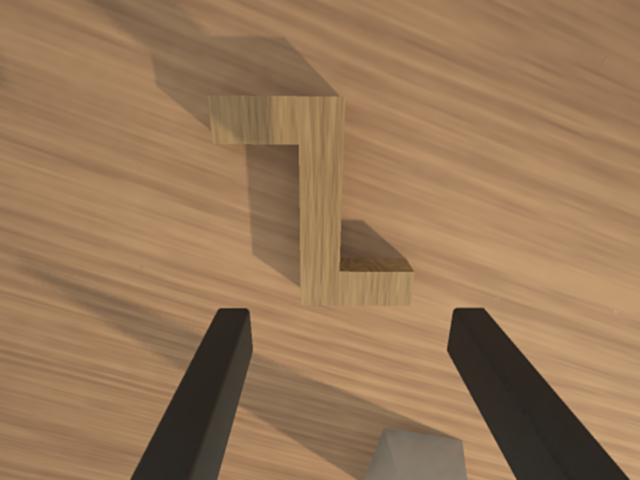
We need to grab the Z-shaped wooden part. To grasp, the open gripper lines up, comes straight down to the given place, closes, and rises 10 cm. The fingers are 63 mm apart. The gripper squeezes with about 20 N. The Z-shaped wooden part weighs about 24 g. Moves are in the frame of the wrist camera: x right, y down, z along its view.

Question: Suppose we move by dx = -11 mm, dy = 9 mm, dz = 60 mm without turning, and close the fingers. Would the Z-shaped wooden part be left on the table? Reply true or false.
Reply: true

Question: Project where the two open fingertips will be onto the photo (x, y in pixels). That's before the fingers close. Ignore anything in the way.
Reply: [254, 315] and [380, 315]

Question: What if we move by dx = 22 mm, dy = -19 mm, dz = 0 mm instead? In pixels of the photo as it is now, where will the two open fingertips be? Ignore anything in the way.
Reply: [319, 268] and [514, 268]
